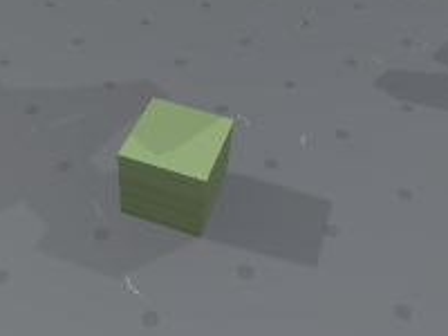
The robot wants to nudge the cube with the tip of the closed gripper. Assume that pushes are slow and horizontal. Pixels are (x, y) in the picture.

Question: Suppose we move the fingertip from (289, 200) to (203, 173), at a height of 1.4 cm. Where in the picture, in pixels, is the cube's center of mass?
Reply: (176, 166)

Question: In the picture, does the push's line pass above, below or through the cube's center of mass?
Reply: Through it

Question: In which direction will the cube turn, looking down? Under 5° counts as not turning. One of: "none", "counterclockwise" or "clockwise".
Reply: none
